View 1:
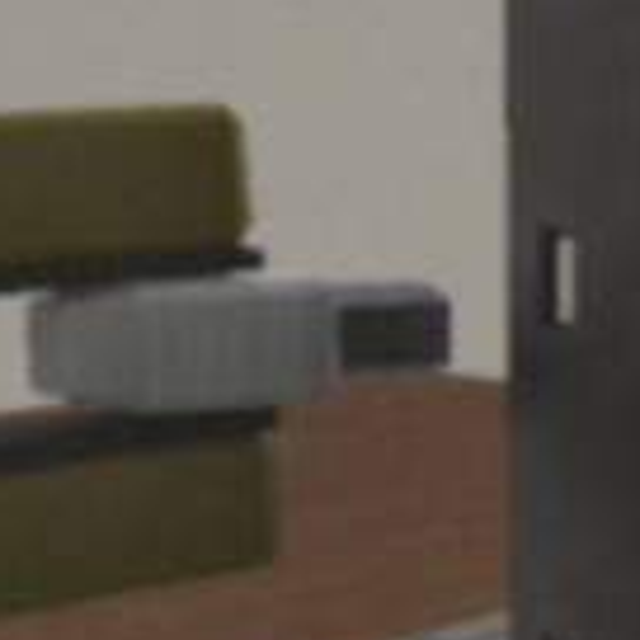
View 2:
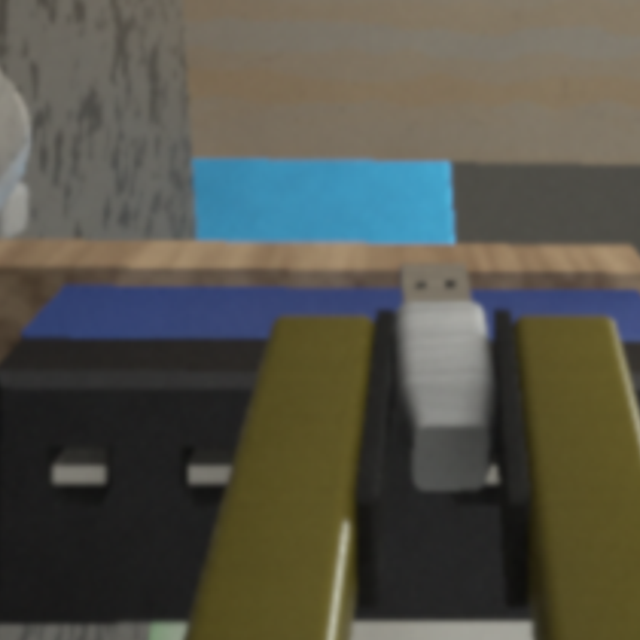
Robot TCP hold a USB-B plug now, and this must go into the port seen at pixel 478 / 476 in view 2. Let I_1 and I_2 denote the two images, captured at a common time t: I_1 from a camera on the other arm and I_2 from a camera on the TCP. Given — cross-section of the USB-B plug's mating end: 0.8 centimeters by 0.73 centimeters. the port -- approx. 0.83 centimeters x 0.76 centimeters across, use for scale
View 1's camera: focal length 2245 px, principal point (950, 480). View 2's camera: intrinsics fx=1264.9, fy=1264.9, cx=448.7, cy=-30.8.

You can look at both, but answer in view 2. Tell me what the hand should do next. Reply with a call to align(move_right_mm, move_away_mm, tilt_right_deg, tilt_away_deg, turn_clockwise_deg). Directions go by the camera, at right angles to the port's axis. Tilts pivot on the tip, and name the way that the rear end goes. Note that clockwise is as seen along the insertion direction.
align(1.3, 25.4, 2, -13, 1)
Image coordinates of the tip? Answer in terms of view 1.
(430, 328)
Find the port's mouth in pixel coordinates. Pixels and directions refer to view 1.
(556, 280)
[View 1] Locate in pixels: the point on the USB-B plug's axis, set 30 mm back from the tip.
(100, 347)
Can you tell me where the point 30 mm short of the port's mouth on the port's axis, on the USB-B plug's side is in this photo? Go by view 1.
(163, 291)
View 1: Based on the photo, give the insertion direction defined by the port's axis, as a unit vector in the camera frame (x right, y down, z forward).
[0.85, -0.07, 0.52]
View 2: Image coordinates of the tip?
(433, 289)
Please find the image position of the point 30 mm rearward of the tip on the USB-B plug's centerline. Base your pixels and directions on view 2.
(448, 432)
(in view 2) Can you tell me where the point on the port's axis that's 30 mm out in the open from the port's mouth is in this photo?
(502, 595)
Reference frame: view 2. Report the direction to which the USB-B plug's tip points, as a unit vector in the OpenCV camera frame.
[-0.06, -0.25, 0.97]
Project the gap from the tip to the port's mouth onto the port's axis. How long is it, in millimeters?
1.9 mm
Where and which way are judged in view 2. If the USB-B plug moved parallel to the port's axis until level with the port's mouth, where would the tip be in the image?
(432, 285)
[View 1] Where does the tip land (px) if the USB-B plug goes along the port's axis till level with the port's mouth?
(452, 328)
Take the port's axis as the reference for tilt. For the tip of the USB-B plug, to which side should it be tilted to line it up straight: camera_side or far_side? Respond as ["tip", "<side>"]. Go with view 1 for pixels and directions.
["tip", "camera_side"]
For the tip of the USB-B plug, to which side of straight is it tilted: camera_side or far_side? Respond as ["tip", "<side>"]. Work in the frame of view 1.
["tip", "far_side"]
